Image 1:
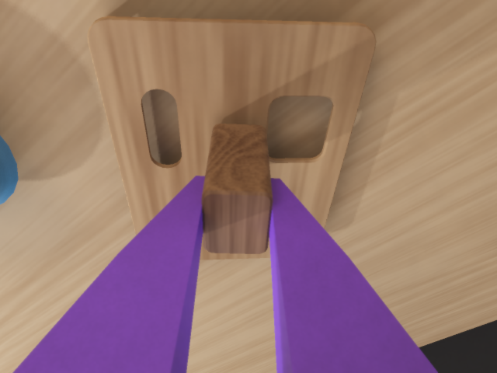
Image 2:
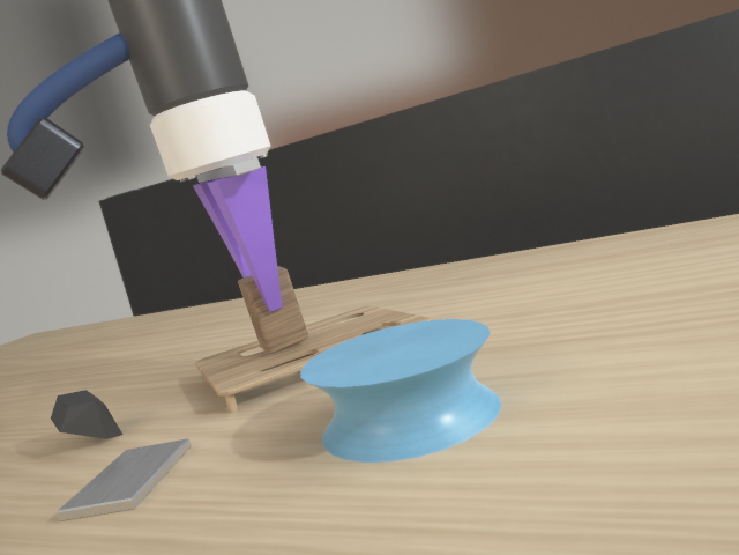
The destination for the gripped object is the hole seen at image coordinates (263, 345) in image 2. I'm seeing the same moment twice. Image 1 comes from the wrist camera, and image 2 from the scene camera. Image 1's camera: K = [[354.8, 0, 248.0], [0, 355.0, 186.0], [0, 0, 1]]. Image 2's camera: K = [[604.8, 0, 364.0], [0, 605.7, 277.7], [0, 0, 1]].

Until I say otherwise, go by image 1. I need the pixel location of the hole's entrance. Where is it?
(298, 131)
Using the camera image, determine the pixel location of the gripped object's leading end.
(238, 152)
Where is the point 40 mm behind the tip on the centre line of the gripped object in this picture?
(236, 213)
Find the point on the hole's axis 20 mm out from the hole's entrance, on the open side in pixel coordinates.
(307, 159)
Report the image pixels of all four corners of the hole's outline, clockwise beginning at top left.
(271, 97), (336, 97), (321, 161), (264, 161)
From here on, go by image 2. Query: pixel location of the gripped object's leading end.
(284, 342)
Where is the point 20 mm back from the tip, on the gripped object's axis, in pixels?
(275, 313)
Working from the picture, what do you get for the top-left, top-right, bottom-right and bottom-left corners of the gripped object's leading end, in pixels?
(261, 347), (298, 331), (309, 337), (269, 354)
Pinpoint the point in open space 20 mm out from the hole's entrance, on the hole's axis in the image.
(256, 317)
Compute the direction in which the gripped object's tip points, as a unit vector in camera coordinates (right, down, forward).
[0.28, 0.93, 0.24]
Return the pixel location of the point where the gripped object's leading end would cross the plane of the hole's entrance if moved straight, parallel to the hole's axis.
(286, 347)
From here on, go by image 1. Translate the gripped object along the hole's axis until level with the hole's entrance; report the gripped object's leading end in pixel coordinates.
(238, 148)
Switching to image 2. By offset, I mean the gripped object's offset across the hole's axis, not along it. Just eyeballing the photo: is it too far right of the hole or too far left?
It's too far right.
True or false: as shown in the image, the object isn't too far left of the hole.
True
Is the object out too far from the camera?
No
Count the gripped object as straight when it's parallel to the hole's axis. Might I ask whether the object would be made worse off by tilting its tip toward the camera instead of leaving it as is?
No
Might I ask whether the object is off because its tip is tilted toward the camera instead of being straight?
No
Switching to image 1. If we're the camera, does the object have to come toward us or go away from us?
toward us
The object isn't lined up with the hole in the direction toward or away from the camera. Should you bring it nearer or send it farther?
Nearer
